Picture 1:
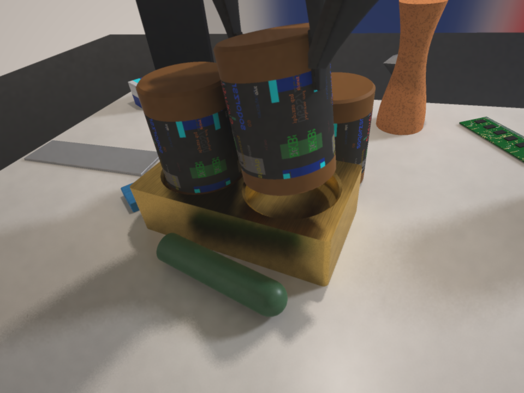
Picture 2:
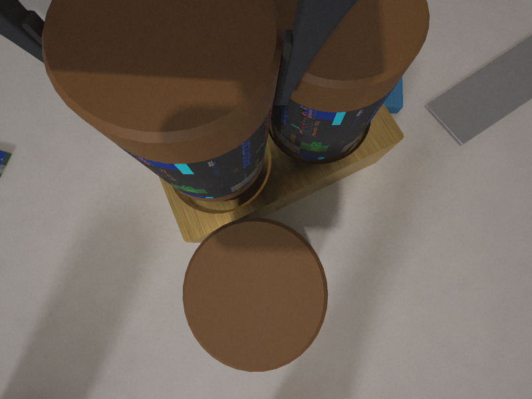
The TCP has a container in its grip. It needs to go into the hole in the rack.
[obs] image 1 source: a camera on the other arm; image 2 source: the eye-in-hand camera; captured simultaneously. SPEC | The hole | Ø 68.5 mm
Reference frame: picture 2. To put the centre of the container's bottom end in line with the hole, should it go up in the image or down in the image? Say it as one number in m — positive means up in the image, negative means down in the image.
-0.0014
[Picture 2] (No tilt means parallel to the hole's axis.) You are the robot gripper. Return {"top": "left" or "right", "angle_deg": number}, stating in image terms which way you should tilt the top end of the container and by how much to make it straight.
{"top": "left", "angle_deg": 8.0}
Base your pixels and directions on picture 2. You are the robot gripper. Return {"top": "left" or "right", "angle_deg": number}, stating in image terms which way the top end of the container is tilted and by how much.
{"top": "right", "angle_deg": 8.0}
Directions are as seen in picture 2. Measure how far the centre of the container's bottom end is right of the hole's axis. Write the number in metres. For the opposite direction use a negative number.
0.0001
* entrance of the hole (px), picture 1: (291, 185)
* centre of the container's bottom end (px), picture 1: (289, 172)
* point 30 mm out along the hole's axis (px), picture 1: (289, 149)
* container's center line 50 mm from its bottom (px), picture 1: (278, 101)
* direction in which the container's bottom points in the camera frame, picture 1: [0.17, 0.83, 0.53]
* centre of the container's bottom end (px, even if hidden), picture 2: (213, 152)
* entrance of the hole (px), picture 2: (218, 161)
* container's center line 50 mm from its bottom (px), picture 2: (196, 108)
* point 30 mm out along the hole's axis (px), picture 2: (204, 143)
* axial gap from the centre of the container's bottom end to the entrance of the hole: 0.0126 m
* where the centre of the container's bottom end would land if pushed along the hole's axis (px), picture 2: (219, 159)
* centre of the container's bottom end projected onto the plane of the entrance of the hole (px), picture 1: (289, 186)
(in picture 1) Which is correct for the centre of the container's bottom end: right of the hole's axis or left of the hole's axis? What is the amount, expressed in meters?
left, 0.0012 m
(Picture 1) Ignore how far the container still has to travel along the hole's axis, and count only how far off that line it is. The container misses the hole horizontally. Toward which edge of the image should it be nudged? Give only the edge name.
right
